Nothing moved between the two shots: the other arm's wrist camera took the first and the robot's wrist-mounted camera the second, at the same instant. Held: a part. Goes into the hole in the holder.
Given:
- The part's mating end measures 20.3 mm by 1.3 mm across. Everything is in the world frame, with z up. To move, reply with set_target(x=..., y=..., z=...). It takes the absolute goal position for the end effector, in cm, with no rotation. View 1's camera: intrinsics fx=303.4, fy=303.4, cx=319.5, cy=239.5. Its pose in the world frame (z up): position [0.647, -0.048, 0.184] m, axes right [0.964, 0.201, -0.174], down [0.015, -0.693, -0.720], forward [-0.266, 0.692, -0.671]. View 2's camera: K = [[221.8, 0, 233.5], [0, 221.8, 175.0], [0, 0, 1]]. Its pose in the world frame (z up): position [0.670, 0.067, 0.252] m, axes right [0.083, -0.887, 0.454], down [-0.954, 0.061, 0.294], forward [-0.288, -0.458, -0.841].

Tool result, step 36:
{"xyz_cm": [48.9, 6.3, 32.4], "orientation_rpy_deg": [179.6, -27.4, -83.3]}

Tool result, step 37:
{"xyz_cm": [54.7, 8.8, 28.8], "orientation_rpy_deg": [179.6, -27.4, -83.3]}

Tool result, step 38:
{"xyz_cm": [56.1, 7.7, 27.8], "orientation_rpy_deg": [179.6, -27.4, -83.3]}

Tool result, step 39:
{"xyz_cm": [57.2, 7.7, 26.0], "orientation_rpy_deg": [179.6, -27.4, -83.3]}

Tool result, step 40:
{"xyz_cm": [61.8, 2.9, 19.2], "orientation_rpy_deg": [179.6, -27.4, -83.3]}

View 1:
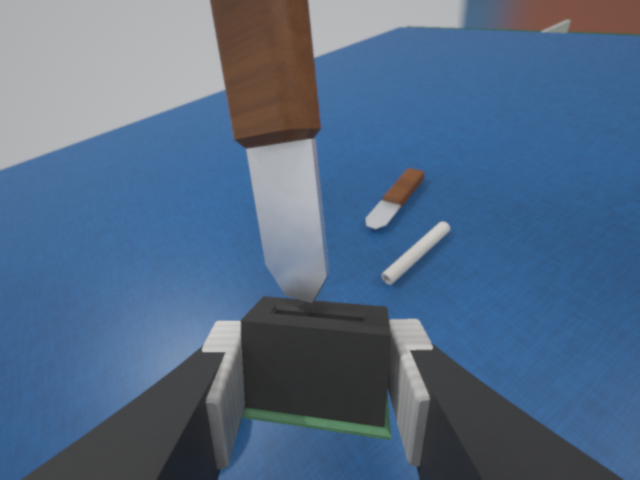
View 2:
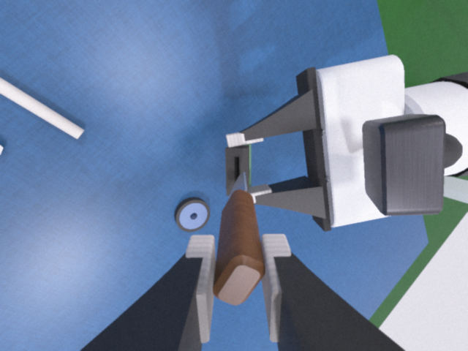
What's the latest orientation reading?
[179.6, -27.4, -83.3]
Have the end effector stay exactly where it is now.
set_target(x=61.8, y=2.9, z=19.2)
